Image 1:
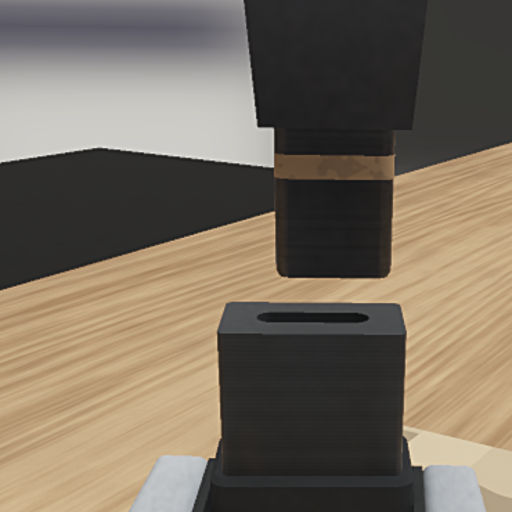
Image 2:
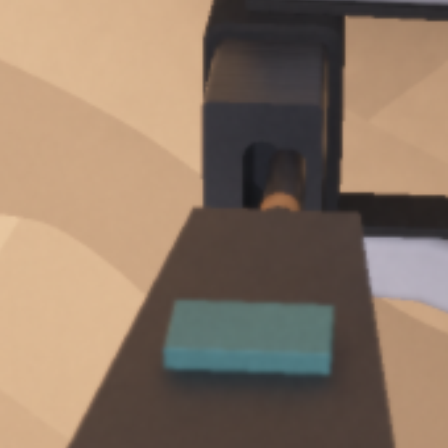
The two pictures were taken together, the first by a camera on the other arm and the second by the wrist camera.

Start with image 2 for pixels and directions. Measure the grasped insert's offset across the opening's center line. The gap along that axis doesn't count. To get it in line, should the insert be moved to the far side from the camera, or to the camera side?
To the far side from the camera, 2.7 mm.

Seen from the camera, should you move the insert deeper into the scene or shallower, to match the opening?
Deeper
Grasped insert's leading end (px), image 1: [333, 274]
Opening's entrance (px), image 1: [312, 317]
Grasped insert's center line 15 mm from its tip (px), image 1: [334, 137]
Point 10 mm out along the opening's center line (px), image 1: [312, 233]
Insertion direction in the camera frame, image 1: [-0.02, 0.93, 0.37]
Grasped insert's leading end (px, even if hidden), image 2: [287, 207]
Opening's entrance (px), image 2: [262, 202]
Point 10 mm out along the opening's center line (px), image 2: [255, 247]
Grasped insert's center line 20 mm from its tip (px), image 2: [273, 306]
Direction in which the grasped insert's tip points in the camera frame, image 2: [0.02, -0.49, 0.87]
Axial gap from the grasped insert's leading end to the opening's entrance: 6.0 mm
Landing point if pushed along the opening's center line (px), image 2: [290, 181]
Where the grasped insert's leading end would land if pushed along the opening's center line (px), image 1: [333, 325]
